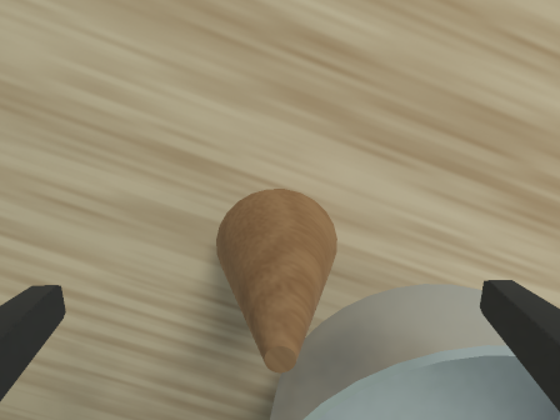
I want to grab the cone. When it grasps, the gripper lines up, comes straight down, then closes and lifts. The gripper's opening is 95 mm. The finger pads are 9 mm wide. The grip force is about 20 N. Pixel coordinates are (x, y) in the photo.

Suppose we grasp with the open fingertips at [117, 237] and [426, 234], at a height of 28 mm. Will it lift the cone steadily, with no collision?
No.
